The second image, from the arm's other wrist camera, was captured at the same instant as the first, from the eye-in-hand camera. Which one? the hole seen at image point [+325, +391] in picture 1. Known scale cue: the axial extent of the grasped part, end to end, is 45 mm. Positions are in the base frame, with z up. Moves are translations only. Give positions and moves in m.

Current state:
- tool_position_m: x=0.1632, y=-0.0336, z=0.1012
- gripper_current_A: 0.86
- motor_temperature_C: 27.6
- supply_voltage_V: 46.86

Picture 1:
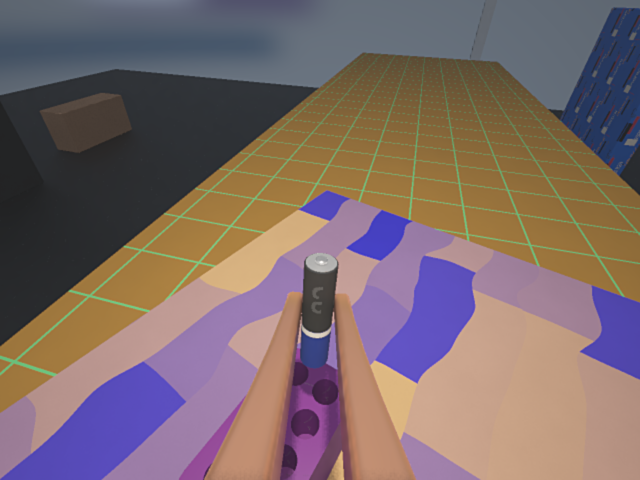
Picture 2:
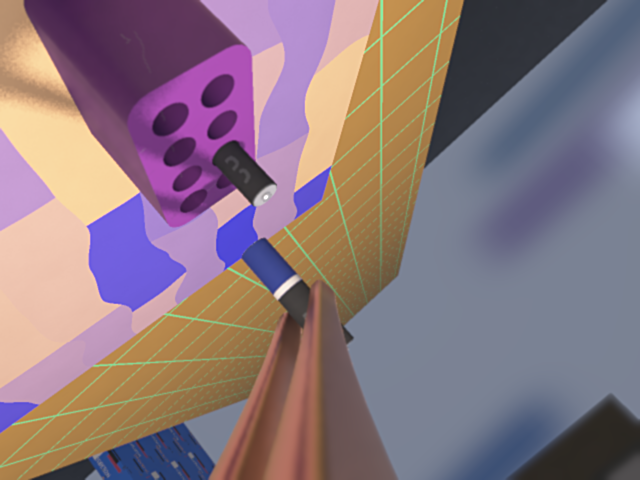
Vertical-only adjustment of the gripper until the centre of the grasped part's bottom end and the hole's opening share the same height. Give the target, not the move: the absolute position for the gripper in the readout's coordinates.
x=0.1632, y=-0.0336, z=0.0733
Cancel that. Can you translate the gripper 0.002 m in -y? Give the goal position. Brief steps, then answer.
Now at x=0.1632, y=-0.0336, z=0.1012
Move by x=0.0000, y=-0.0020, z=0.0000
x: 0.1632 + 0.0000 = 0.1632
y: -0.0336 - 0.0020 = -0.0356
z: 0.1012 + 0.0000 = 0.1012
Answer: x=0.1632, y=-0.0356, z=0.1012
